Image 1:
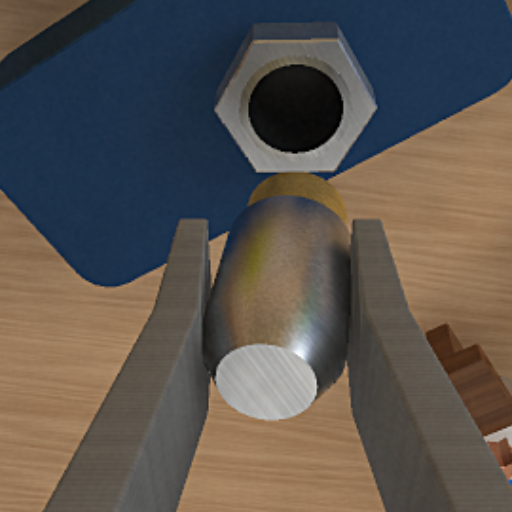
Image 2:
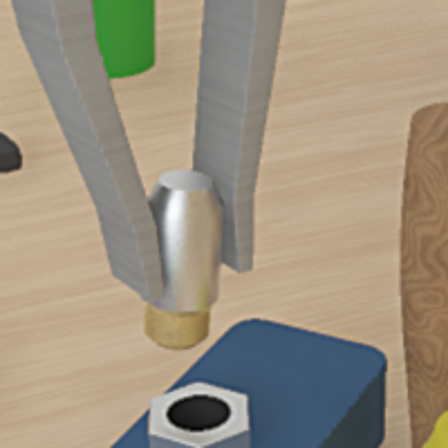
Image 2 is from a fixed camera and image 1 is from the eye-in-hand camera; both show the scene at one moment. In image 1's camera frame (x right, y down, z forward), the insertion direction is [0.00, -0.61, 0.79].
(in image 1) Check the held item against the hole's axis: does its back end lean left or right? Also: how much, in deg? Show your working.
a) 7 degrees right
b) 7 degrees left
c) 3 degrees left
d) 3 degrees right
Tip at (298, 208)
30 mm back along its center line: (279, 309)
If it were straight, that would be at (303, 311)
The difference has a component of 23.9 px left
At about 6.61 px/mm, that's 23.9 / 6.61 = 3.6 mm
Its back end leans asin(3.6 / 30) = 7° that way, so its tip points right
=> b
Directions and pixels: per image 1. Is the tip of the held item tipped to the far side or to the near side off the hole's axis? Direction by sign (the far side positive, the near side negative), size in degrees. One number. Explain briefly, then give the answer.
If it were straight, the held item would be seen about 31° from end-on
It's seen about 31° from end-on
Its back end leans 31 - 31 = 0°
=> 0
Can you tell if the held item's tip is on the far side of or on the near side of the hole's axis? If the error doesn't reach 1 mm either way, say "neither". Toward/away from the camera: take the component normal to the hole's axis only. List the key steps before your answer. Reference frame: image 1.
Image 1: tip at (298, 208), hole at (295, 110)
Image 2: tip at (176, 339), hole at (198, 413)
Let g be the gap along the axis, d the offset away from image 1's camera, and s the offset to the right in image 1
s ≈ -0.6 mm
In image 1 it looks 17.2 mm out along the axis: 0.42 g + 0.91 d = 17.2
In image 2 it looks 20.3 mm out along the axis: 0.82 g + 0.49 d - 0.3 s = 20.3
Solving: g = 18.3 mm, d = 10.5 mm
=> Far side
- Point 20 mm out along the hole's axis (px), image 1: (298, 160)
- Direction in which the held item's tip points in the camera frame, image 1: [0.12, -0.60, 0.79]
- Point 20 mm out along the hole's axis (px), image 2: (195, 351)
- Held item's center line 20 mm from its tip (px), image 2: (180, 273)
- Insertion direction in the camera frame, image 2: [0.06, 0.85, 0.52]
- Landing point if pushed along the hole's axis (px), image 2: (179, 394)
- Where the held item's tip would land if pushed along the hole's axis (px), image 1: (295, 160)
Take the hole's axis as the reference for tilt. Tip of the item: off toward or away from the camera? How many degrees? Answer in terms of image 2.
Toward, 3°
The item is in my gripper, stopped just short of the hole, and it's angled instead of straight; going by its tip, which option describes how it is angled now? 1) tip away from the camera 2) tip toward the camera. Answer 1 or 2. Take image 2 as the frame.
2
